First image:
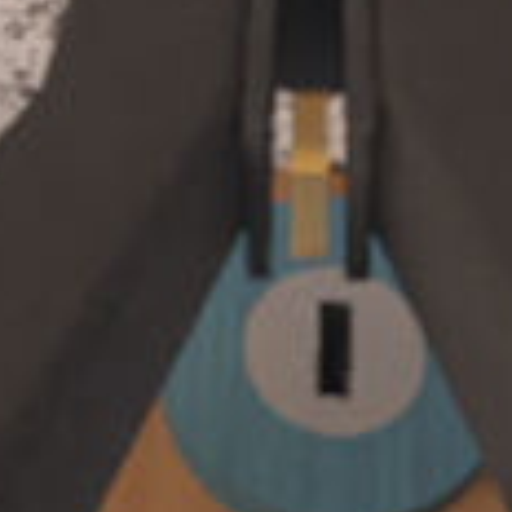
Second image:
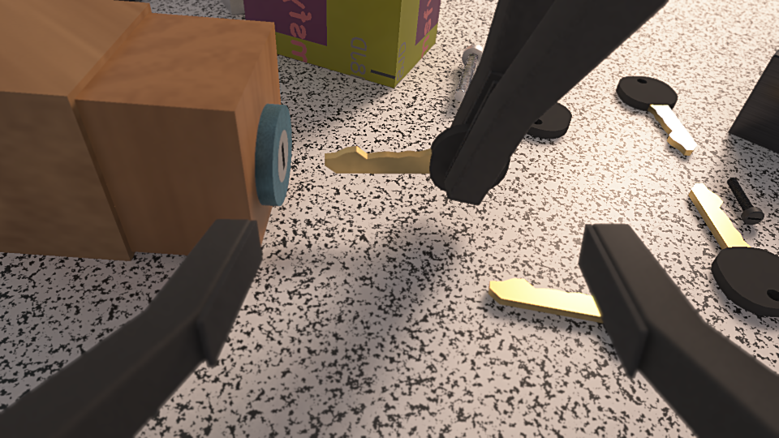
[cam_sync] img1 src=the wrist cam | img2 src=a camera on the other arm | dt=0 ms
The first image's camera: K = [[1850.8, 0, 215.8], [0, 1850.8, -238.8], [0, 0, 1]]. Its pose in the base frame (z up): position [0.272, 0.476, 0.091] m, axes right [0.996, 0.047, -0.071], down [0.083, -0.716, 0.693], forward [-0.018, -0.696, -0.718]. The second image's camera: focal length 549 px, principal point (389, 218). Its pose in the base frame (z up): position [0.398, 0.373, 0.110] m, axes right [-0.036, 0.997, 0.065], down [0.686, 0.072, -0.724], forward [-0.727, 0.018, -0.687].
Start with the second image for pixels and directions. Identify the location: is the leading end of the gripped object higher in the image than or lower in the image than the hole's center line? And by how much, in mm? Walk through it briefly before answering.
Tip at (324, 159), hole at (283, 156)
Gap along the axis ≈ 10.6 mm
Pushed straight in, it lands at (285, 156)
Its miss has a component of 0.3 px down in the image
Scale that way ≈ 3.74 px/mm
Offset = 0.3 / 3.74 = 0.1 mm
Answer: 0.1 mm lower
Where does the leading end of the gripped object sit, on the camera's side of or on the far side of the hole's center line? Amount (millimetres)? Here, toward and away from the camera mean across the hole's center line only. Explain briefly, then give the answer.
The second image: tip at (324, 159), hole at (283, 156)
The first image: tip at (308, 243), hole at (334, 348)
Let g be the gap along the axis, d the offset away from the second image's camera, and s the offset downward in the second image
s ≈ 0.1 mm
In the second image it looks 11.1 mm out along the axis: 0.98 g + 0.18 d = 11.1
In the first image it looks -3.2 mm across the axis (right is positive): -0.87 d + 0.49 s = -3.2
Solving: g = 10.6 mm, d = 3.7 mm
Answer: 3.7 mm to the far side
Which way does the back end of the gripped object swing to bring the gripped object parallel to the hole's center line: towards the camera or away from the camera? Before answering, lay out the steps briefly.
If it were straight, the gripped object would be seen about 84° from end-on
It's seen about 86° from end-on
Its back end leans 86 - 84 = 2° away from the camera, so its tip points towards the camera
Answer: towards
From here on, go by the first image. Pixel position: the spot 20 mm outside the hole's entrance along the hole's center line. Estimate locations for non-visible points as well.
(361, 204)
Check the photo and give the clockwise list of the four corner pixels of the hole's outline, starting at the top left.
(318, 299), (353, 302), (351, 400), (314, 396)
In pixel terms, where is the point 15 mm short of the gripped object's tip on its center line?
(309, 128)
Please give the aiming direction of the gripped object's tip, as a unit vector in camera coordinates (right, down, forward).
[0.03, 0.70, 0.71]
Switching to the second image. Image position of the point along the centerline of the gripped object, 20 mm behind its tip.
(398, 160)
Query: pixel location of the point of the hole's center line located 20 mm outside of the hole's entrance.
(358, 161)
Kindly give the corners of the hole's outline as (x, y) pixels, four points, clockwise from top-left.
(283, 140), (285, 165), (283, 171), (281, 146)
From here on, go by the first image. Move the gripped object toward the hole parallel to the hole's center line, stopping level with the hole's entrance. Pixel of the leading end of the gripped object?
(297, 316)
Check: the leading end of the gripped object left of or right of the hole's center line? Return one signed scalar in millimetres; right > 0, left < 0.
-3.2
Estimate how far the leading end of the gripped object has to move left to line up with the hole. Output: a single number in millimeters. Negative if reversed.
-3.2
